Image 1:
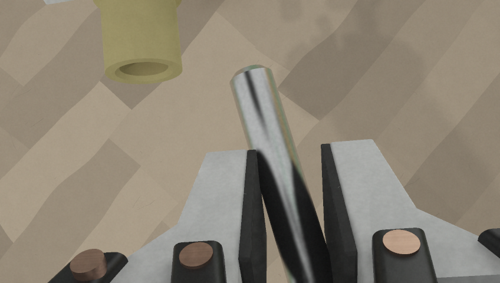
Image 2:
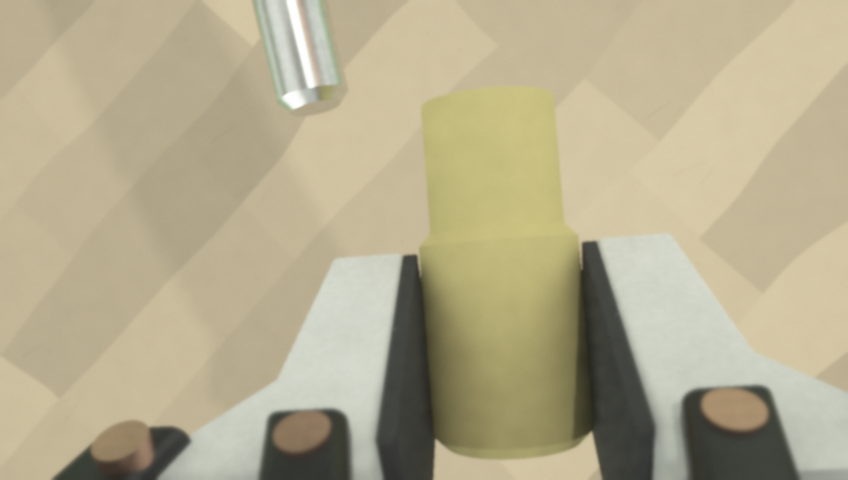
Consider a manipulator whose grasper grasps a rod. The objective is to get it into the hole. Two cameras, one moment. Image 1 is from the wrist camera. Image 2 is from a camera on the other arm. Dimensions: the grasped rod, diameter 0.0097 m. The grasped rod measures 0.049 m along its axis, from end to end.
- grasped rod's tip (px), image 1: [248, 71]
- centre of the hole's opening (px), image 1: [144, 72]
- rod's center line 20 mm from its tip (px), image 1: [275, 158]
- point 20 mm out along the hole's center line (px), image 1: [152, 163]
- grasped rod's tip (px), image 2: [315, 108]
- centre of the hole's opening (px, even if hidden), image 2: [486, 103]
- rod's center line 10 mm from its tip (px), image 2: [297, 34]
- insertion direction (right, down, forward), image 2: [0.08, 1.00, -0.03]
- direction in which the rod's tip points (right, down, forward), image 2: [0.23, 0.97, -0.04]
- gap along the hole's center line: 2.2 mm
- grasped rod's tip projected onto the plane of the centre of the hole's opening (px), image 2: [316, 124]
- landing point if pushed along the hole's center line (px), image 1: [247, 61]
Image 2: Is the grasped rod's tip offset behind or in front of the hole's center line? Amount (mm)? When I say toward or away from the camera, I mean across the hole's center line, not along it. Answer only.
5.9 mm behind
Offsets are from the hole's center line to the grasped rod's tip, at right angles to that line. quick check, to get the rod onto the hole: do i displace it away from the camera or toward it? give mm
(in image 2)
toward the camera, 5.9 mm
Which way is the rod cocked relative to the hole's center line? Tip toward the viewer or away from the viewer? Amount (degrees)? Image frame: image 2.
1° toward
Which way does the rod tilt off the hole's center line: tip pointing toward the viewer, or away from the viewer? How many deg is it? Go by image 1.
2° away
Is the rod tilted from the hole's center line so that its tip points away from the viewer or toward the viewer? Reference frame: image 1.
away
